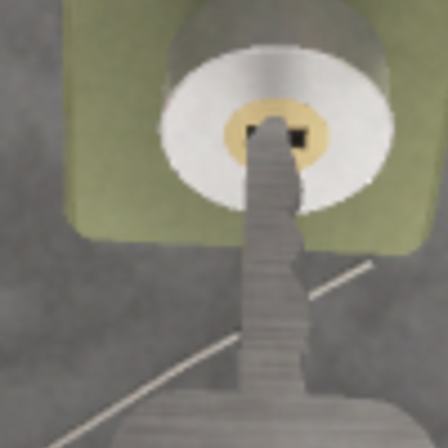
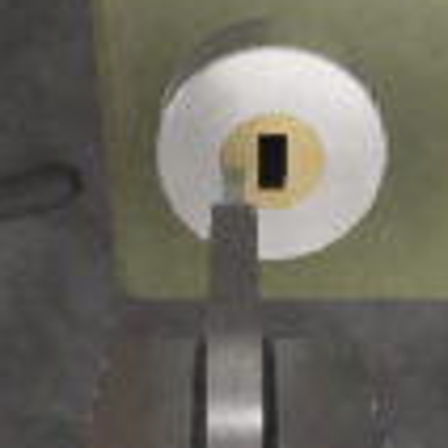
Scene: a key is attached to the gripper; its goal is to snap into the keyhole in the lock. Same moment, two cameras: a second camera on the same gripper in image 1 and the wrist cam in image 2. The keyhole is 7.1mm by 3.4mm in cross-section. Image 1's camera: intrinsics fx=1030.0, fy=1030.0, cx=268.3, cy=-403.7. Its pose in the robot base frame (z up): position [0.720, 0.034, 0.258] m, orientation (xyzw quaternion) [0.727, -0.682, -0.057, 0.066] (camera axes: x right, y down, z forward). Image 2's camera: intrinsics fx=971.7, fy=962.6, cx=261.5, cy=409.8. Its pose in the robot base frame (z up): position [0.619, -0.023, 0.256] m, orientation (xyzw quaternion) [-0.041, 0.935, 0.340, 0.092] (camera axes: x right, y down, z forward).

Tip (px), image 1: (275, 124)
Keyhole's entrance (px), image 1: (276, 136)
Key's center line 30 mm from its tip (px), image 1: (275, 431)
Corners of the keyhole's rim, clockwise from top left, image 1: (246, 124), (308, 127), (306, 149), (244, 145)
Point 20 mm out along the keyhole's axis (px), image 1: (276, 317)
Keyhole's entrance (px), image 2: (272, 162)
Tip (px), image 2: (233, 174)
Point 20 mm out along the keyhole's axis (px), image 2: (278, 250)
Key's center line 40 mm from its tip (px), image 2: (234, 391)
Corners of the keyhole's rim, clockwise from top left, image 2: (257, 134), (287, 134), (285, 190), (257, 190)
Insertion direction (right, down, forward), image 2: [-0.02, -0.64, 0.77]
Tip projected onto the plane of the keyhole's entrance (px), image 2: (233, 166)
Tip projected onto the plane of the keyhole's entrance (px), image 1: (275, 108)

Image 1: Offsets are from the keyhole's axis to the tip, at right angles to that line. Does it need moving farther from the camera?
Yes.

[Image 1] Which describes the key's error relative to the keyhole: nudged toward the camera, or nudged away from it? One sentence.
It's nudged toward the camera.

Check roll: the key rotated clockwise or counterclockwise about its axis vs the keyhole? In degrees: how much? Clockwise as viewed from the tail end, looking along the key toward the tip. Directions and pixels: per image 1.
0.0°

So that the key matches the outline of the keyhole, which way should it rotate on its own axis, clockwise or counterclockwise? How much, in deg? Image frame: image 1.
0.0°

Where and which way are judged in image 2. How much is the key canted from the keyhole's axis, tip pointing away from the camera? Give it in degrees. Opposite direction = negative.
0.0
